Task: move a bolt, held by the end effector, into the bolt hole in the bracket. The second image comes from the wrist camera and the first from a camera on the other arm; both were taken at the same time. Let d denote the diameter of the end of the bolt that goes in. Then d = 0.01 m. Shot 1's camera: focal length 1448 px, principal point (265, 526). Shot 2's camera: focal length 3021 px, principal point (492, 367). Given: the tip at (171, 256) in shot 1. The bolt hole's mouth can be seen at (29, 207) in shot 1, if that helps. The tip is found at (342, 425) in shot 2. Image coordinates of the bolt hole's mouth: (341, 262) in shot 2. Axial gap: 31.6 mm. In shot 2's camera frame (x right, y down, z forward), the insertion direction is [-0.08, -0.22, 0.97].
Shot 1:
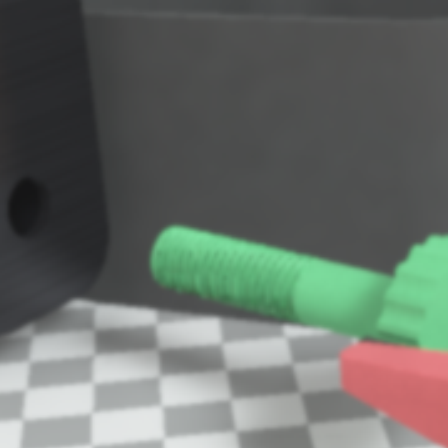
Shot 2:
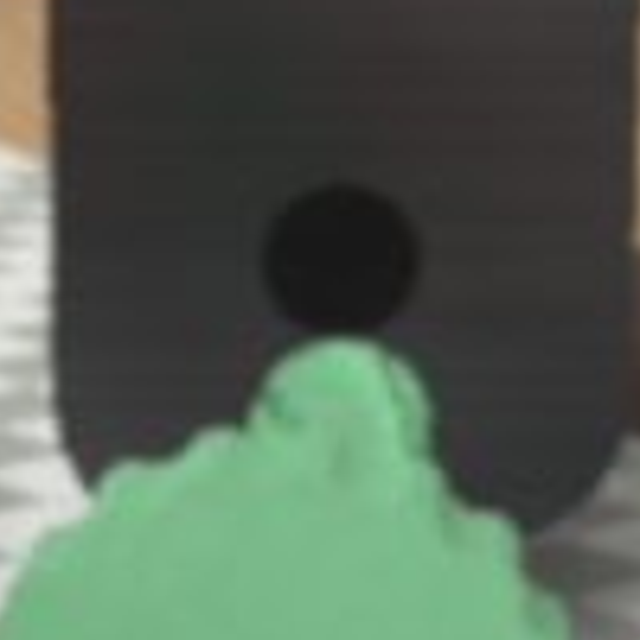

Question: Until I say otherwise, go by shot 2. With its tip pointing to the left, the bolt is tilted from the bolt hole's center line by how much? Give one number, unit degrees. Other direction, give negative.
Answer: -5

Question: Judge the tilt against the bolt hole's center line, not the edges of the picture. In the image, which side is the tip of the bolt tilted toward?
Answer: Right

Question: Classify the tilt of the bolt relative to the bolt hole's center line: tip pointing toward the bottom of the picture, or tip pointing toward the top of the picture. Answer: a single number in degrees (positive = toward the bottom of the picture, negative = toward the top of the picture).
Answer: 0

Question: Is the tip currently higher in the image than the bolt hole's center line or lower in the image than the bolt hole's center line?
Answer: lower

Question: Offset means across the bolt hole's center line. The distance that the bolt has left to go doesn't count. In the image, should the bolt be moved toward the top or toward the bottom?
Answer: Top
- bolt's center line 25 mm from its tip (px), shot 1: (292, 287)
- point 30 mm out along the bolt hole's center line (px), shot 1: (166, 234)
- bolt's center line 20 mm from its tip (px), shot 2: (322, 521)
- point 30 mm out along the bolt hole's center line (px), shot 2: (361, 362)
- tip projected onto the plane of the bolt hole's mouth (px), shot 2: (325, 310)
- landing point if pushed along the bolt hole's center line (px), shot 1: (27, 227)

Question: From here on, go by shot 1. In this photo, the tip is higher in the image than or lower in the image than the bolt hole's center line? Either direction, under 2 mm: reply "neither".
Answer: lower

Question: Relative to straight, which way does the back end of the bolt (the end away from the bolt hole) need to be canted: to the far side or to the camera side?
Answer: Far side
